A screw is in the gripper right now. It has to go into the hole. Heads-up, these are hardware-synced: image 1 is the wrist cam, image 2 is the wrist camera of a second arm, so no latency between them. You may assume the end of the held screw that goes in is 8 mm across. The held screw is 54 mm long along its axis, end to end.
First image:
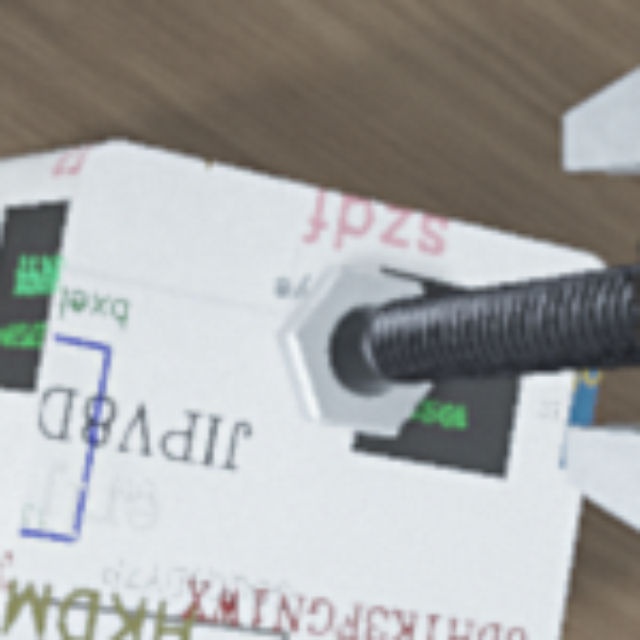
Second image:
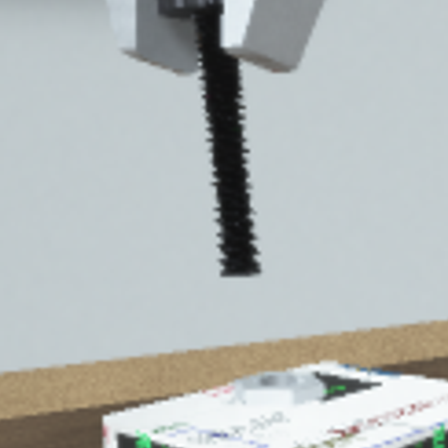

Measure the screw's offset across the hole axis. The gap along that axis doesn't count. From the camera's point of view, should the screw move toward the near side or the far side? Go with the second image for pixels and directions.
Toward the far side.
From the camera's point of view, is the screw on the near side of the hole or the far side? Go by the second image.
The near side.
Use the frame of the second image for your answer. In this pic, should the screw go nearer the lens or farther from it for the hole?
Farther
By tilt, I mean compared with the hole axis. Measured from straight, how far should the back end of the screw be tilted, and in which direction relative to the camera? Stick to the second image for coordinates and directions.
3°, toward the camera
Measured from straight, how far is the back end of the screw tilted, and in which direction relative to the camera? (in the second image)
3°, away from the camera
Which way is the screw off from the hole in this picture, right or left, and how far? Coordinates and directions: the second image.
Left, 6 mm
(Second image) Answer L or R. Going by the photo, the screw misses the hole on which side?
L
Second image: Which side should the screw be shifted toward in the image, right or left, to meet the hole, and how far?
Right, 6 mm
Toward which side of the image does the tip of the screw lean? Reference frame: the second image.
Right
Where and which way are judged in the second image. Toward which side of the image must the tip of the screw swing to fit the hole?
Left
